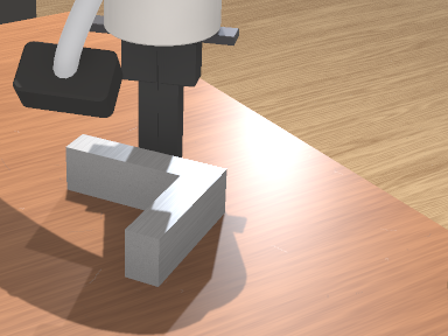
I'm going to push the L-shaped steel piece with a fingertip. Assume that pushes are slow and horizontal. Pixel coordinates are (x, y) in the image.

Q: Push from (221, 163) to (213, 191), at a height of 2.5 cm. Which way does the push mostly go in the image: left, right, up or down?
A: down

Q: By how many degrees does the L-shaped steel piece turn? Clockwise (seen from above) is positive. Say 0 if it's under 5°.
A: 21
